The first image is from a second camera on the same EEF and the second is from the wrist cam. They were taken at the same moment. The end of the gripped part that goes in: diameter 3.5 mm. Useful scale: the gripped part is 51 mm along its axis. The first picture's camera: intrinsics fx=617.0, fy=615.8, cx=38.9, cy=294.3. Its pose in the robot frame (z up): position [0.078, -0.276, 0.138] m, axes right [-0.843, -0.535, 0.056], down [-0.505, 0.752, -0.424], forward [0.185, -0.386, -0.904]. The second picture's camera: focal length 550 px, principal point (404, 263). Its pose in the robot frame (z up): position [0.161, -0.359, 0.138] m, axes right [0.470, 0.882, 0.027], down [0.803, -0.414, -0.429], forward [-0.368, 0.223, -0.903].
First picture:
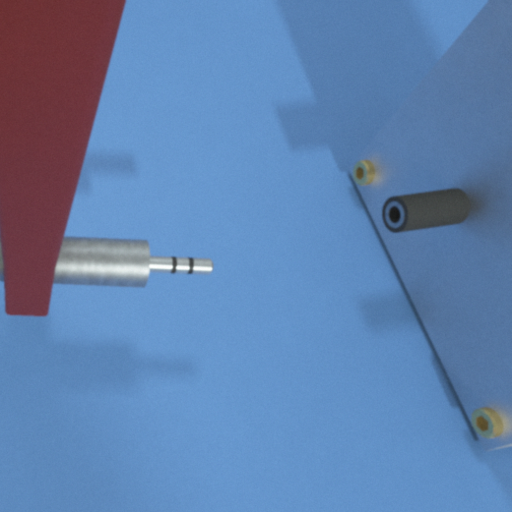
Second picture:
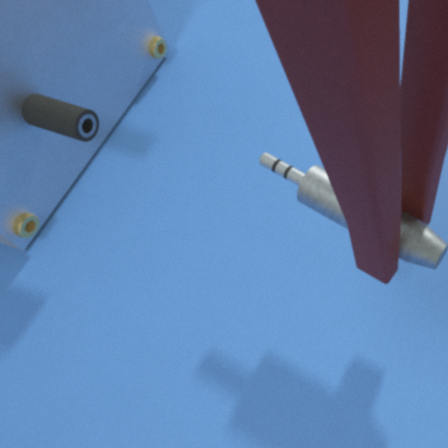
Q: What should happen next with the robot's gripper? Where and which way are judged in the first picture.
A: Tilt the gripped part's tail end 11 degrees down in the image and 6 degrees towards the camera, pivoting on its tip. Move the gripped part 5.5 mm up in the image and 2.5 mm away from the camera. Then slide it straight in.
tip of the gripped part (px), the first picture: (211, 266)
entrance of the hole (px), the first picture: (394, 214)
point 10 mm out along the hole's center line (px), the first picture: (353, 220)
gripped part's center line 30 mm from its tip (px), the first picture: (68, 260)
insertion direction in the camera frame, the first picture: [0.98, -0.14, 0.13]
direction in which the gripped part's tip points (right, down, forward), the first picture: [1.00, 0.04, 0.03]
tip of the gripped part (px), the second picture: (262, 157)
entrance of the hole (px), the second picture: (87, 125)
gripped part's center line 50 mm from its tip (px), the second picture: (439, 255)
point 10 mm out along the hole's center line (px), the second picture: (122, 136)
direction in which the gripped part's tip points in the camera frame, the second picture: [-0.86, -0.48, 0.19]
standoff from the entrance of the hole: 44.8 mm
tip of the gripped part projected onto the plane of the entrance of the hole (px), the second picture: (101, 108)
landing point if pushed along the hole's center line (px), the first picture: (406, 238)
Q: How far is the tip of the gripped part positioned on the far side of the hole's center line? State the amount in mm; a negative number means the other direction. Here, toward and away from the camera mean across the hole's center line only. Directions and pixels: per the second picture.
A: 3.1
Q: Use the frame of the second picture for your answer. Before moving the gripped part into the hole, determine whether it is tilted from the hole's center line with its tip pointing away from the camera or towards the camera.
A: away
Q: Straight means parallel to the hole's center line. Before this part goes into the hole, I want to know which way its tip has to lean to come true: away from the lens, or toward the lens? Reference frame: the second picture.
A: Toward the lens
